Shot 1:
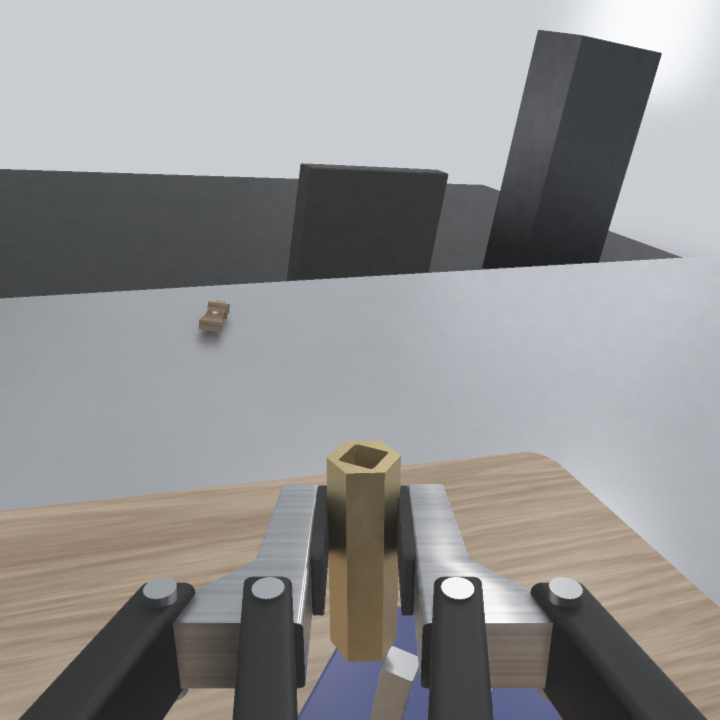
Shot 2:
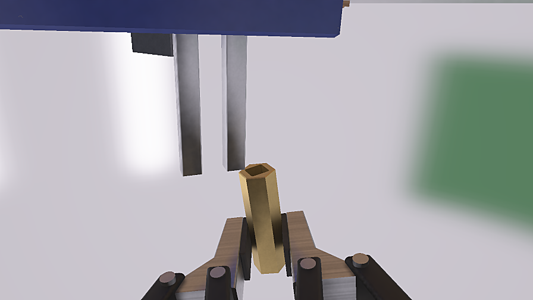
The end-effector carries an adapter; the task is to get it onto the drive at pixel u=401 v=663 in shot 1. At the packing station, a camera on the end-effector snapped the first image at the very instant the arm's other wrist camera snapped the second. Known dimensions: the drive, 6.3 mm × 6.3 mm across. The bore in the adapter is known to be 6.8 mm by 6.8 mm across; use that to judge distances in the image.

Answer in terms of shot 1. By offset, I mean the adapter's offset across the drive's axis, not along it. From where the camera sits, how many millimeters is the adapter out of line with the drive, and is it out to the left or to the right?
8 mm, to the left
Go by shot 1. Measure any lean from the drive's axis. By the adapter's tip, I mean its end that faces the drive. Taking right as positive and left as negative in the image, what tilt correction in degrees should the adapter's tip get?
-9°
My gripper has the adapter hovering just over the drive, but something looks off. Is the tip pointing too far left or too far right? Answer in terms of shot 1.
Too far right.
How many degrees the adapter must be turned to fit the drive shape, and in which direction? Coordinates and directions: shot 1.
7° counterclockwise
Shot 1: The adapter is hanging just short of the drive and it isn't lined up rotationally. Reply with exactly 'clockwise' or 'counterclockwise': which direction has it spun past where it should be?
clockwise
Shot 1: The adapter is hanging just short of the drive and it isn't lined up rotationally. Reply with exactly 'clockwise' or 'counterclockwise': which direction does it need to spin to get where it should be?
counterclockwise
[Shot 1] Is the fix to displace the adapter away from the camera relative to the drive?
No
